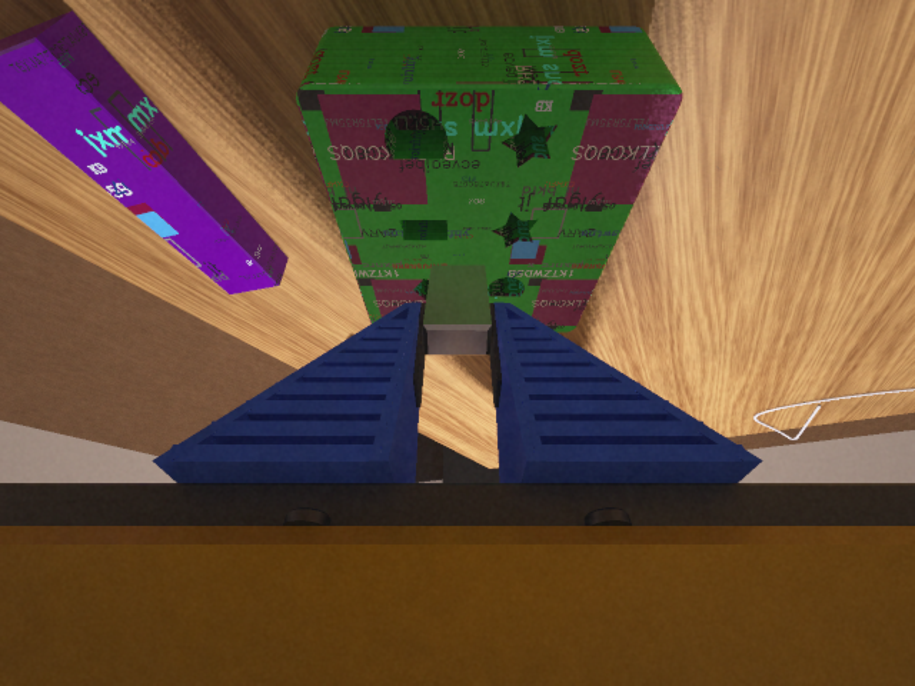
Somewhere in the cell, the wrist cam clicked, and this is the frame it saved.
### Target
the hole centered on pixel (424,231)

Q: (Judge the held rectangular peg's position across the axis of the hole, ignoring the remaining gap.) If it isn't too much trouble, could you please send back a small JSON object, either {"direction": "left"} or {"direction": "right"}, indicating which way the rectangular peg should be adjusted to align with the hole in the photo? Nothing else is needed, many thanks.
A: {"direction": "left"}
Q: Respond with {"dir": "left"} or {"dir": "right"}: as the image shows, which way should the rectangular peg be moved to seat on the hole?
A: {"dir": "left"}
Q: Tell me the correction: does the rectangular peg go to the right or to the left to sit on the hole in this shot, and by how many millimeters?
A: To the left, 10 millimeters
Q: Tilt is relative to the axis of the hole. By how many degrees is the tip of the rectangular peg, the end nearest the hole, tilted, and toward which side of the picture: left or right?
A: 2° to the right
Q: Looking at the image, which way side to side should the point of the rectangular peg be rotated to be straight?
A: Left
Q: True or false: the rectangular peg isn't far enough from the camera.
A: True
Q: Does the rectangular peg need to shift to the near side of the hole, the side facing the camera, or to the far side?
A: far
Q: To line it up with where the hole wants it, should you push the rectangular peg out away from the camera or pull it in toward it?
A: Push out
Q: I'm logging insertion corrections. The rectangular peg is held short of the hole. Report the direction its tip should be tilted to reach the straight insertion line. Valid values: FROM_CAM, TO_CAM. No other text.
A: TO_CAM
